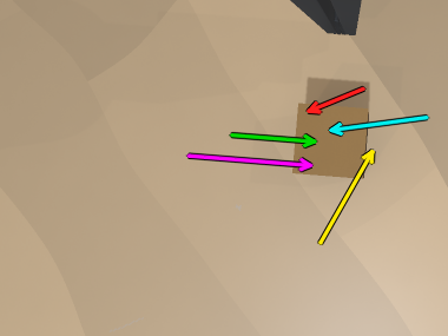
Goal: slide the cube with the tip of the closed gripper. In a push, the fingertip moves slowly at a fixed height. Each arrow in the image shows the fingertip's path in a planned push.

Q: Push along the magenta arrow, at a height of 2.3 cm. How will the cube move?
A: It slides, and turns counterclockwise by about 15° (seen from above).
